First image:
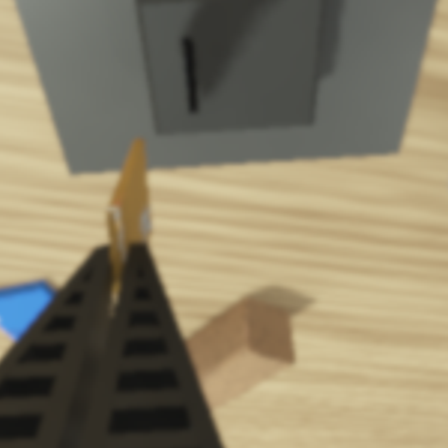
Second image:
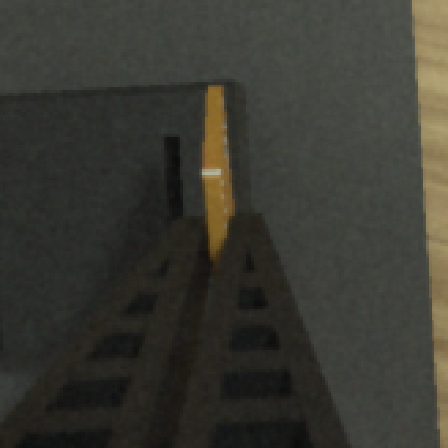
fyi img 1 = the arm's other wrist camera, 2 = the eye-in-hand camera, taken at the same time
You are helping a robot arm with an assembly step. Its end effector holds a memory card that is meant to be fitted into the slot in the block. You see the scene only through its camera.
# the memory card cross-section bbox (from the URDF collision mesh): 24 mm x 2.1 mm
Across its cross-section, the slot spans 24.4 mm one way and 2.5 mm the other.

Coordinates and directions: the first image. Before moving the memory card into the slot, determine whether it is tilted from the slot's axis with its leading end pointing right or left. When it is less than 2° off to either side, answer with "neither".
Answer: right

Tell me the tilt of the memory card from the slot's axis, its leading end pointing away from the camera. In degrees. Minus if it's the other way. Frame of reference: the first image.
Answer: 21

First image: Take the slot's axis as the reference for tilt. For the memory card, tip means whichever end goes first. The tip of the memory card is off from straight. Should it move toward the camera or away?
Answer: toward

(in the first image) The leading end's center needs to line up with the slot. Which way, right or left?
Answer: right

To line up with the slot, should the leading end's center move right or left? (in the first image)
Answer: right

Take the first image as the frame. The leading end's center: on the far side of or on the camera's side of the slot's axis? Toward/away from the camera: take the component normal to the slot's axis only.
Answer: far side

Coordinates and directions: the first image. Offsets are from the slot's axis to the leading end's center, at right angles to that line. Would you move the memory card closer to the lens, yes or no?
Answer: Yes
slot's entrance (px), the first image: (191, 77)
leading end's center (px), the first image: (144, 185)
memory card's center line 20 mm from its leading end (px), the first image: (128, 232)
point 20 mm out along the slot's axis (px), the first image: (193, 137)
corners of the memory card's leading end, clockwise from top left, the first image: (134, 137), (144, 137), (152, 229), (144, 229)
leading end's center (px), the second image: (222, 164)
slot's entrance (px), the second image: (175, 209)
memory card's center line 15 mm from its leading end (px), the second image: (221, 208)
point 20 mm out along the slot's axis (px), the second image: (151, 218)
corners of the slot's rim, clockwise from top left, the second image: (163, 137), (178, 136), (186, 281), (172, 282)
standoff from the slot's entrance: 26.9 mm
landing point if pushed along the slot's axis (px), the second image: (244, 159)
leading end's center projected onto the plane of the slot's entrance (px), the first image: (146, 103)

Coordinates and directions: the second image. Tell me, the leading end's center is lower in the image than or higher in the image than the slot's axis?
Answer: higher

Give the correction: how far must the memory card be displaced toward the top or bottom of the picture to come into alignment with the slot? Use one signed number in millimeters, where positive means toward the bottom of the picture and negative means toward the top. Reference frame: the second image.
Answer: +8.3 mm
